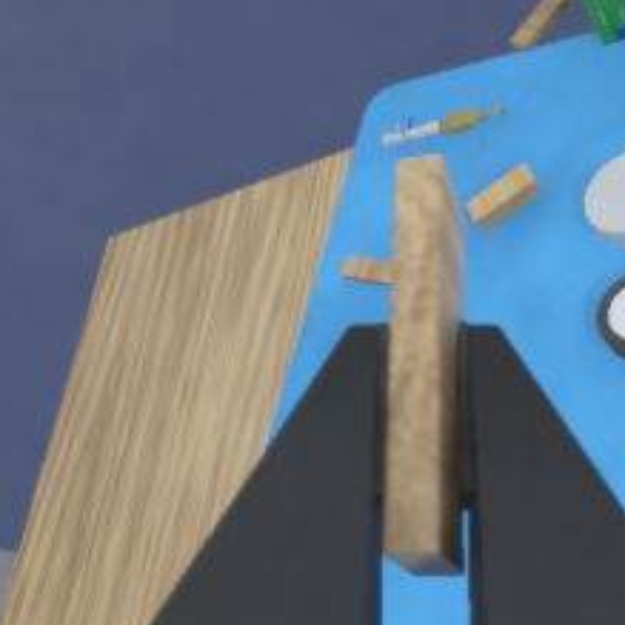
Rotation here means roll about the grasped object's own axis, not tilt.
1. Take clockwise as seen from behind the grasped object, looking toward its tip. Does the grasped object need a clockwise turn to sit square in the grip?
yes
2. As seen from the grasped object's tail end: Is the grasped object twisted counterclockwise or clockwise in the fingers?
counterclockwise
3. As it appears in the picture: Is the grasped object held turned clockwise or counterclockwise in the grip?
counterclockwise
